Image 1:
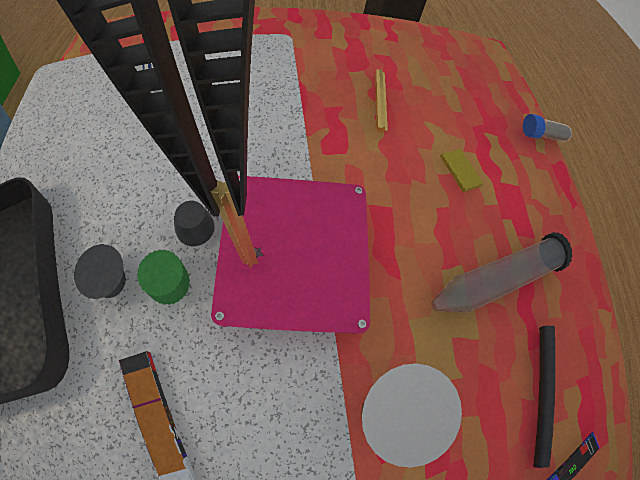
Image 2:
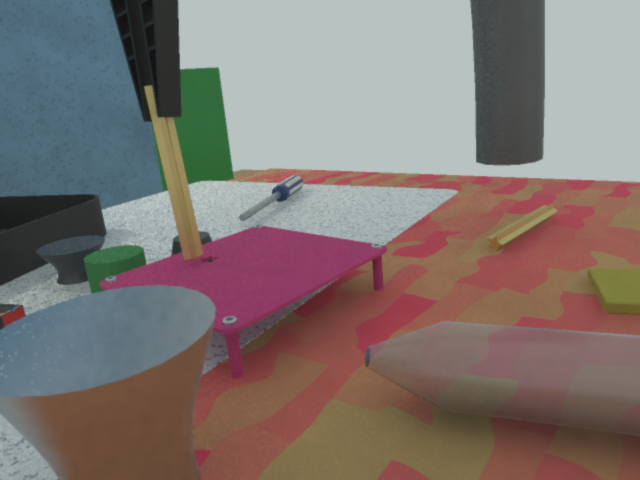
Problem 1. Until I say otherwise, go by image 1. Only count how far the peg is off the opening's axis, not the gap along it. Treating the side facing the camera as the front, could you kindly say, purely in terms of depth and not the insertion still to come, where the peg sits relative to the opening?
In front of it

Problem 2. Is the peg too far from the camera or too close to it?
Too close to the camera, by 6 mm.

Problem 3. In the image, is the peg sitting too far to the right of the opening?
No

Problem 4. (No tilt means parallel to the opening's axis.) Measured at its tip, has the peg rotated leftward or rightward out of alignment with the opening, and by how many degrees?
Rightward, 5°
